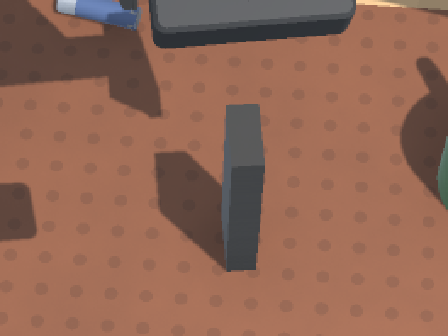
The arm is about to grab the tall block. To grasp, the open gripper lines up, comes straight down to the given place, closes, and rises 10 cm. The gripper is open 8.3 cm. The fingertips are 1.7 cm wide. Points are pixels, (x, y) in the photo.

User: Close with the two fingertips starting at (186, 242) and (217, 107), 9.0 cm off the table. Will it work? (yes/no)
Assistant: no
